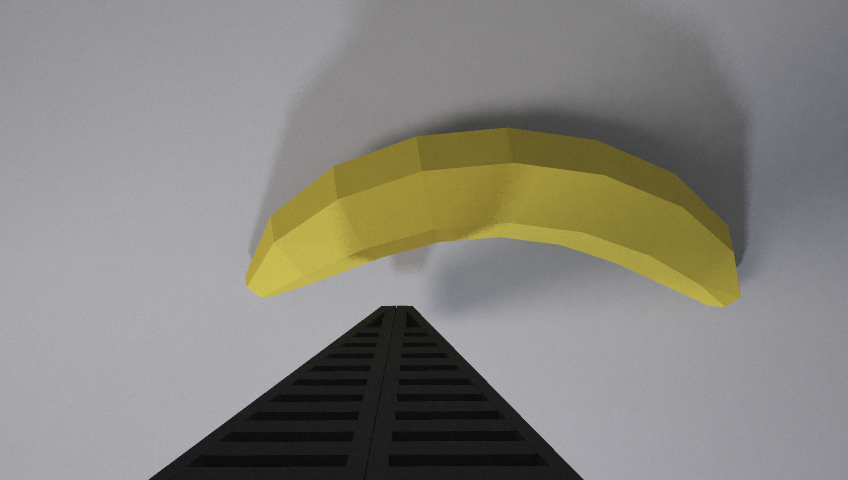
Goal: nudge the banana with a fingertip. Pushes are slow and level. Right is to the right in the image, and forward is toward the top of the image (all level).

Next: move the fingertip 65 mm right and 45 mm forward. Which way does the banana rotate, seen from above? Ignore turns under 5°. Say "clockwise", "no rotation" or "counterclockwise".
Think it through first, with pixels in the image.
The push goes from (397, 330) to (617, 192).
In the image, it goes mostly right.
The center of mass is at (500, 212).
The push's line passes below the center of mass.
Pushing right, below the center of mass, turns it counterclockwise.
Answer: counterclockwise

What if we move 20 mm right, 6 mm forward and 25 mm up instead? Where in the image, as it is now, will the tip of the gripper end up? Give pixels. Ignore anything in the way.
(466, 353)

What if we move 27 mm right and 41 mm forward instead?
(486, 205)

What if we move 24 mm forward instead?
(396, 261)

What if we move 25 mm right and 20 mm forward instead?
(476, 272)

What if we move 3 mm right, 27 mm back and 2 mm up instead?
(408, 407)
